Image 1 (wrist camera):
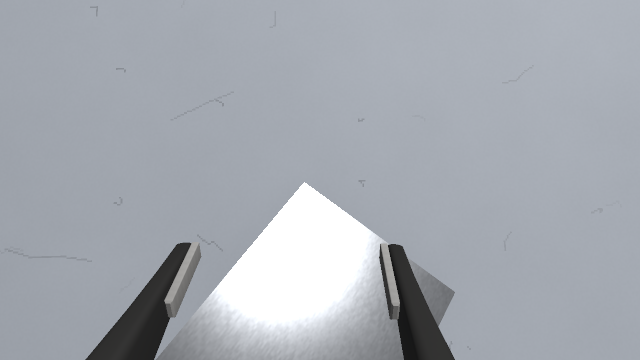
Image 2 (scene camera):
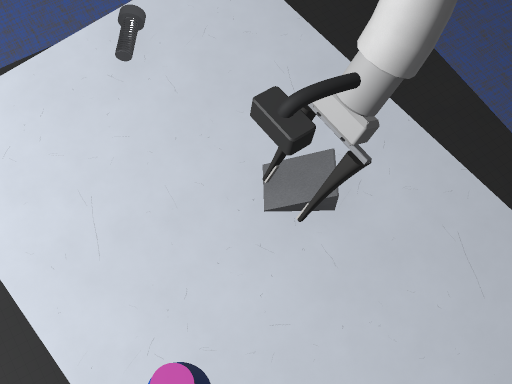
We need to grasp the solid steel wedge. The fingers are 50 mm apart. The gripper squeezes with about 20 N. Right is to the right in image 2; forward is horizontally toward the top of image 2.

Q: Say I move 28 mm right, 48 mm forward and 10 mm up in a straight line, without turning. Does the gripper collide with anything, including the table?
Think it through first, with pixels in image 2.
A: Path of the gripper's tip: (281, 200) to (308, 154)
Height above the table: 9 mm to 18 mm
After 4 mm, a finger hits the solid steel wedge at (315, 199).
Answer: Yes
